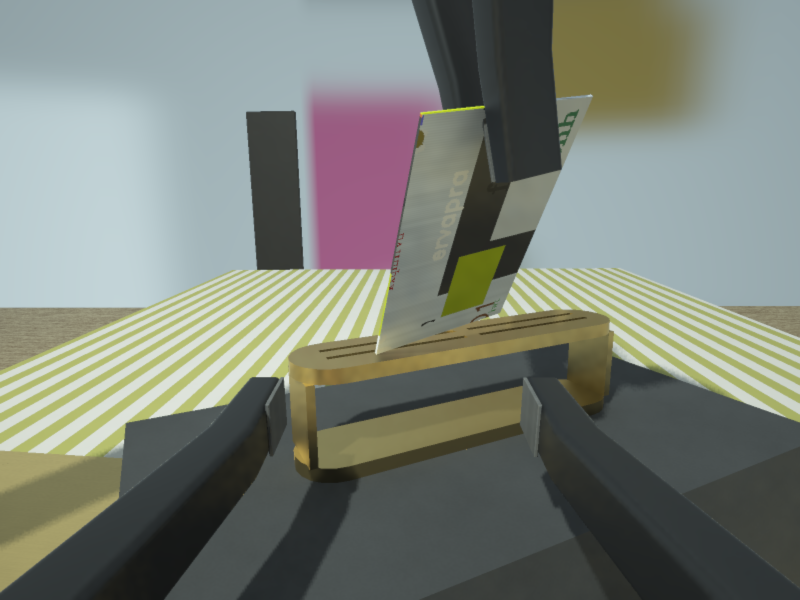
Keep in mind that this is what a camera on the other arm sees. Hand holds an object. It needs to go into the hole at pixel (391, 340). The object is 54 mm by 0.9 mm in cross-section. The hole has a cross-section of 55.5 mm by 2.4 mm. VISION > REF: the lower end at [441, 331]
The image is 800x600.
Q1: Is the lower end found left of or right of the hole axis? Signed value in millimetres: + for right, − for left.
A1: +18

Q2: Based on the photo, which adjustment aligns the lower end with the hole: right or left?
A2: Left

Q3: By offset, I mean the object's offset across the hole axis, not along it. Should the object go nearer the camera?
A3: No

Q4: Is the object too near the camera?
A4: Yes

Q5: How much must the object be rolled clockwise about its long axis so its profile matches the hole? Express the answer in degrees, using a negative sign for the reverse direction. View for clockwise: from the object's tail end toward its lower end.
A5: +5

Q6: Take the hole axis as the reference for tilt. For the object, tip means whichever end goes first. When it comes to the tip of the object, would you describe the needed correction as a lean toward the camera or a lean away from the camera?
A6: Toward

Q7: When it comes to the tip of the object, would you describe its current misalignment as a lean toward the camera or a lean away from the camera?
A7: Away

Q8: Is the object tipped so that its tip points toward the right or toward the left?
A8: Its tip points toward the left.

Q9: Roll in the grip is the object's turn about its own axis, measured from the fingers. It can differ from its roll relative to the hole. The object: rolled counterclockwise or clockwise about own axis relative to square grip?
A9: Counterclockwise
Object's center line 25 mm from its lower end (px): [457, 282]
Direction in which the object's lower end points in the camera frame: [-0.15, 0.70, 0.70]
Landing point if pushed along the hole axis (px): [441, 342]
